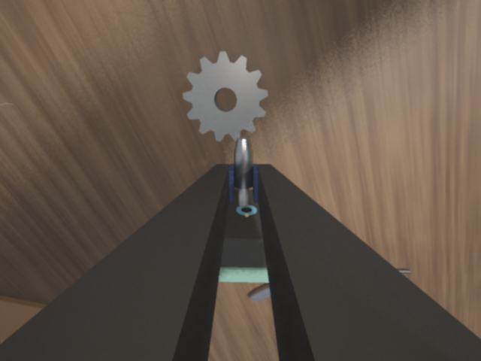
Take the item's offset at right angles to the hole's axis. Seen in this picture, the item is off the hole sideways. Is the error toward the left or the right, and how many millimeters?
Toward the left, 1.8 mm
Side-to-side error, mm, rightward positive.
-1.8 mm
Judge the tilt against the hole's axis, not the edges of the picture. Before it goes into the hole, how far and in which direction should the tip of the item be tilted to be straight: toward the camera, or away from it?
4° away from the camera
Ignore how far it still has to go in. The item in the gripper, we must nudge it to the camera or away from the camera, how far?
Away from the camera, 2.1 mm.
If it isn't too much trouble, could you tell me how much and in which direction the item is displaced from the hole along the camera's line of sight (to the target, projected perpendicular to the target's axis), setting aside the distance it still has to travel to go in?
2.1 mm toward the camera
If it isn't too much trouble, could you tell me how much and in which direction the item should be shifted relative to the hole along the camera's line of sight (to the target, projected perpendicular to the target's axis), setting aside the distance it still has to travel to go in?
2.1 mm away from the camera
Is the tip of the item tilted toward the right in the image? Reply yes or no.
yes
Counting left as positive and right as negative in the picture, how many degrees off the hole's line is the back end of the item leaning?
2°
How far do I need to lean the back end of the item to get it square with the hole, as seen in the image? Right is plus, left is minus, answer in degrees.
2°
